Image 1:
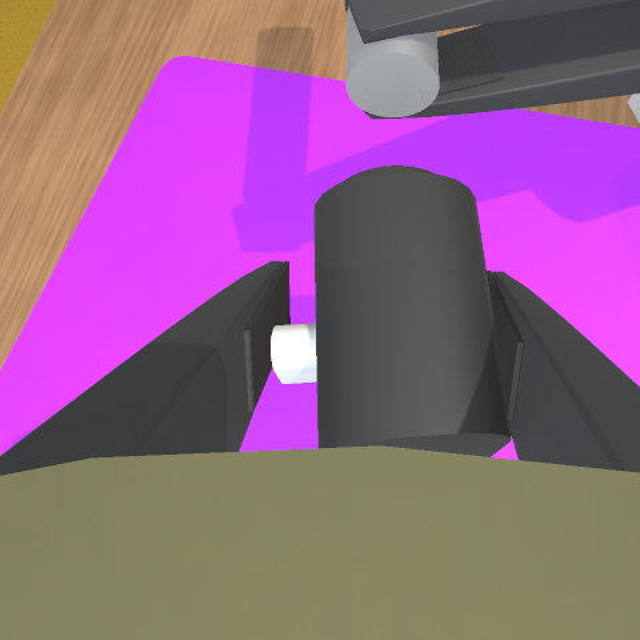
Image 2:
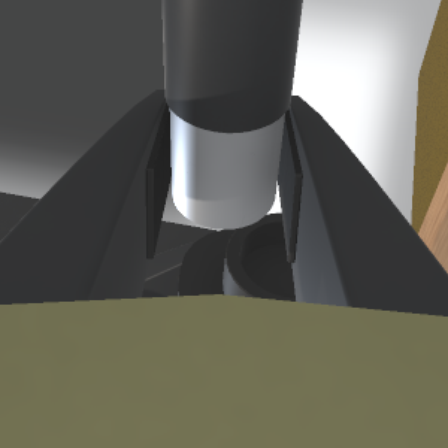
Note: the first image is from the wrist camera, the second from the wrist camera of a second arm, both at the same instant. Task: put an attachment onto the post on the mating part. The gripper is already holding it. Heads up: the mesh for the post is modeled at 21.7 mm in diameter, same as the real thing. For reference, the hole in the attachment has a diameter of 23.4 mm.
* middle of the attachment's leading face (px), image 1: (391, 201)
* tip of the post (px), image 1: (392, 87)
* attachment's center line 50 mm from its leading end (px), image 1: (408, 404)
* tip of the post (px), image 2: (224, 190)
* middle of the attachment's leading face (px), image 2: (290, 257)
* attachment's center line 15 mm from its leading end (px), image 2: (282, 299)
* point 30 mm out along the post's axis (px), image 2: (220, 279)
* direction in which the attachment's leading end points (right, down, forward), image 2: [0.12, -0.82, -0.57]
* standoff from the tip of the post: 21 mm
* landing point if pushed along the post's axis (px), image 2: (299, 192)
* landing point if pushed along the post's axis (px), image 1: (390, 130)
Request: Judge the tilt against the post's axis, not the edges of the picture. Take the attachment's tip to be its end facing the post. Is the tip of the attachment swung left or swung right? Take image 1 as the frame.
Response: It's swung left.
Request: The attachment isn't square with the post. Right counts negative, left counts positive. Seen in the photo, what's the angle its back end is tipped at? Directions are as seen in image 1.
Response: -3°
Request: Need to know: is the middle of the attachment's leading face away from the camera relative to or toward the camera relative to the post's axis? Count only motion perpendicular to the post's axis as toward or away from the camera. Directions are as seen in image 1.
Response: away
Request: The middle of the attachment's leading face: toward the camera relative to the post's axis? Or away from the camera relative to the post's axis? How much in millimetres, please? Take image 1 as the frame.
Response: away, 16 mm
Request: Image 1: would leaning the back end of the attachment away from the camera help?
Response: yes
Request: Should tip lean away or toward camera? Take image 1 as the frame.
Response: toward
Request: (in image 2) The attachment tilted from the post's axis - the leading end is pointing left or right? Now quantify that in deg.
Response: right, 2 deg
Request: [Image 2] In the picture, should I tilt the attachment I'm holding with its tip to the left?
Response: Yes
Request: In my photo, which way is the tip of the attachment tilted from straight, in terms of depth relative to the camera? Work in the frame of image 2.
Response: Away from the camera
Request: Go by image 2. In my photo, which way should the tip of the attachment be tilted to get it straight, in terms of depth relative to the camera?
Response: Toward the camera
